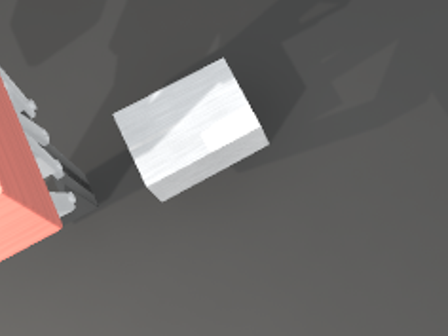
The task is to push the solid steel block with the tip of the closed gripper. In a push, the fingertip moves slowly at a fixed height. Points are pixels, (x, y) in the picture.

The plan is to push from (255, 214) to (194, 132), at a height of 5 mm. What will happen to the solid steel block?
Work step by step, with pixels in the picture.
In the picture, it goes mostly up.
The center of mass is at (193, 129). Projected to the push's height, it's at (197, 135).
The push's line passes through the center of mass.
Pushing up, through the center of mass, slides it with almost no turn.
Answer: It slides along with almost no turn.
